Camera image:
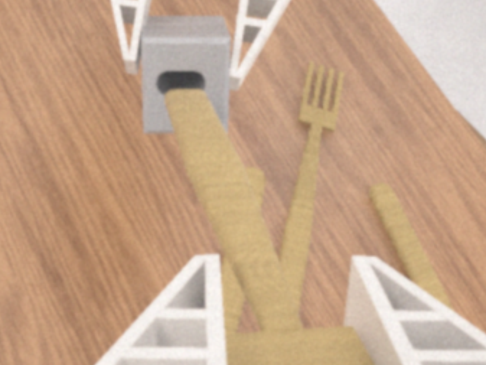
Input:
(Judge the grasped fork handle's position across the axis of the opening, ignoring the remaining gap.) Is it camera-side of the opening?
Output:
No.

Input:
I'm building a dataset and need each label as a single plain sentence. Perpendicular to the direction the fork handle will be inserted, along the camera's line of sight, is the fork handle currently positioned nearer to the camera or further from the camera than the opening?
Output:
It is positioned further from the camera.

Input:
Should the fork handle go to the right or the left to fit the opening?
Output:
It should go to the left.

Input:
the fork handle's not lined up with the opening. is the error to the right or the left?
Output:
to the right

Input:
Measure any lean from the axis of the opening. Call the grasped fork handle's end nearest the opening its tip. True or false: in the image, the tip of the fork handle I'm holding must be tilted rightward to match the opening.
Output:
True

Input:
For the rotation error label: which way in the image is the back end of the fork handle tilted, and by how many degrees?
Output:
Right, 6°
